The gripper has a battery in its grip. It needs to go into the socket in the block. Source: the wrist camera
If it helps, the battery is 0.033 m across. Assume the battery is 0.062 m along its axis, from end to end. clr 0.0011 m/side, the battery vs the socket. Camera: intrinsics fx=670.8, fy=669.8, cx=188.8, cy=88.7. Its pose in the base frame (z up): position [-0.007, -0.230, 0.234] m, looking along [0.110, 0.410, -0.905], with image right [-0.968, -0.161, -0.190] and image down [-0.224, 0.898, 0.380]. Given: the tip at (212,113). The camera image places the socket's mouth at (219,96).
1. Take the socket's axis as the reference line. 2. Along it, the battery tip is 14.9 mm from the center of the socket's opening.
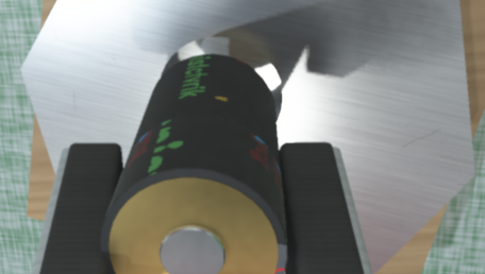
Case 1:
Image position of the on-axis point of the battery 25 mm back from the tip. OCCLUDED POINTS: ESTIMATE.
(205,157)
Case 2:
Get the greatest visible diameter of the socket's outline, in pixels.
126
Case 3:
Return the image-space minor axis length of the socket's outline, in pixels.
113
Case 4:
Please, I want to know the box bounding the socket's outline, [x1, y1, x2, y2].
[158, 37, 282, 152]
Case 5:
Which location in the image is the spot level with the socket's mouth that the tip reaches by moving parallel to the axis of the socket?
(220,91)
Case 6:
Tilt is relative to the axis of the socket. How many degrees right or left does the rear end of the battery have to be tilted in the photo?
5° left.
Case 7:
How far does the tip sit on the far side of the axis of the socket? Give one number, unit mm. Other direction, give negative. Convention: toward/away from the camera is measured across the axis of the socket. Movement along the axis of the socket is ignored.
-1.6
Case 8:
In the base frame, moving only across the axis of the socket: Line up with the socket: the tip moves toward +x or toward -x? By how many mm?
0.0 mm
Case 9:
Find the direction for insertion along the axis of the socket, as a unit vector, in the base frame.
[0.00, 0.00, -1.00]
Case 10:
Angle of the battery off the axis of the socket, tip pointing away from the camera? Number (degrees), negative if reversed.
3
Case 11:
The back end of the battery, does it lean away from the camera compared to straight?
No
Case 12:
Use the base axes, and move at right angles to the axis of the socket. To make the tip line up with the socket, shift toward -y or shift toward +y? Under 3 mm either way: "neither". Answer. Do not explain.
neither
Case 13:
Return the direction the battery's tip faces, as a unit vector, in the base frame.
[0.10, 0.04, -0.99]
